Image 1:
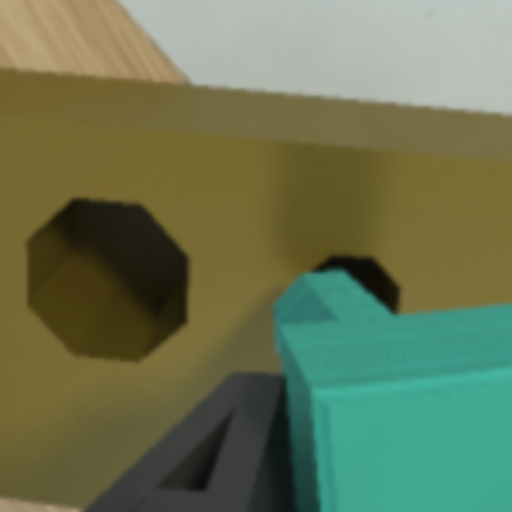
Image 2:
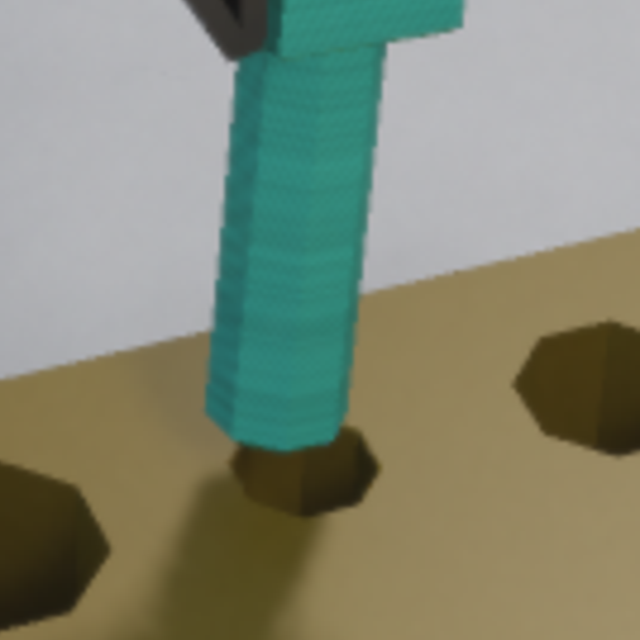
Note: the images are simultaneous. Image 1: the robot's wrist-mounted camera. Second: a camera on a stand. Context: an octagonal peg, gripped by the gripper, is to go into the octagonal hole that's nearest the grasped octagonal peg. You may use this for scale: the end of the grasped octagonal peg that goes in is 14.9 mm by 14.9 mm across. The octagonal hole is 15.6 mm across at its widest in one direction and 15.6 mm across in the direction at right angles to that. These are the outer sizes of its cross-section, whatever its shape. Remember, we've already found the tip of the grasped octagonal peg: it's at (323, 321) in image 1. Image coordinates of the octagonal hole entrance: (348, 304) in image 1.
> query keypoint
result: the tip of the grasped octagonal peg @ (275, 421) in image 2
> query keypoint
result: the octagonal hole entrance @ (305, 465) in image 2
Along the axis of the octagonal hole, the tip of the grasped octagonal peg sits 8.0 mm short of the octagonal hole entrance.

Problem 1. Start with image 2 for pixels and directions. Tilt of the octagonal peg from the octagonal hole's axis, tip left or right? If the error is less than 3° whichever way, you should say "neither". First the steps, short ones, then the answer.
Tip at (275, 421)
30 mm back along its center line: (298, 185)
If it were straight, that would be at (285, 218)
The difference has a component of 11.1 px right
At about 9.29 px/mm, that's 11.1 / 9.29 = 1.2 mm
Its back end leans asin(1.2 / 30) = 2° that way, so its tip points left
=> neither
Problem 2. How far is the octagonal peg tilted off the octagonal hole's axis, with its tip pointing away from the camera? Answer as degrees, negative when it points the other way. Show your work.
If it were straight, the octagonal peg would be seen about 47° from end-on
It's seen about 60° from end-on
Its back end leans 60 - 47 = 13° away from the camera, so its tip points toward the camera
=> -13
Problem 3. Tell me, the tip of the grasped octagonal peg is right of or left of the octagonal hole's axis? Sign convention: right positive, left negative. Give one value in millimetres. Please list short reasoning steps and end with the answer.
Tip at (275, 421), octagonal hole at (305, 465)
Gap along the axis ≈ 8.0 mm
Pushed straight in, it lands at (272, 472)
Its miss has a component of 32.5 px left
Scale that way ≈ 8.91 px/mm
Offset = 32.5 / 8.91 = 3.6 mm
=> -3.6
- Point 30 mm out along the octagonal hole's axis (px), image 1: (356, 388)
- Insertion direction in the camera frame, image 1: [-0.13, -0.18, 0.98]
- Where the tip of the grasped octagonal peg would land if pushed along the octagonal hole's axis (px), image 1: (323, 302)
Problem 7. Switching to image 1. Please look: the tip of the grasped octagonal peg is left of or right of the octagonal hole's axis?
Left
